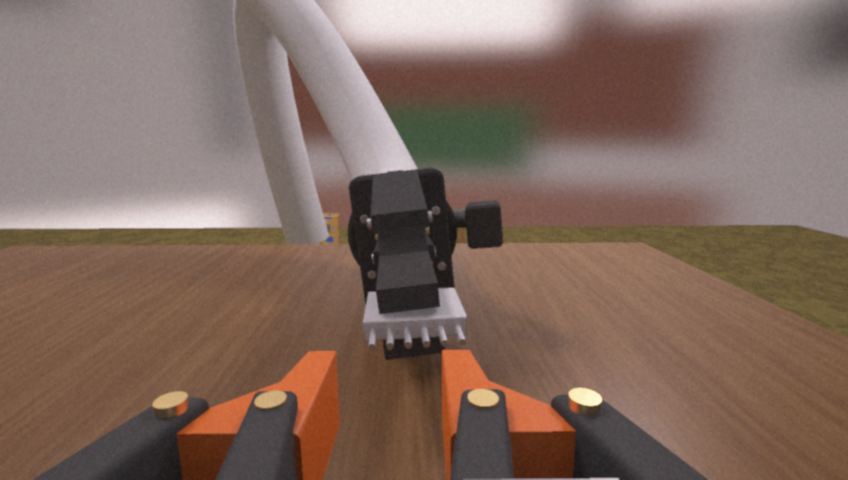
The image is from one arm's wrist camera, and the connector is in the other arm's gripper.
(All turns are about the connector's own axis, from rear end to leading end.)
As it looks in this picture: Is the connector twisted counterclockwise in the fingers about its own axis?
No
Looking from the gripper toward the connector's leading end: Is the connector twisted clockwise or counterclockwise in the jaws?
Counterclockwise
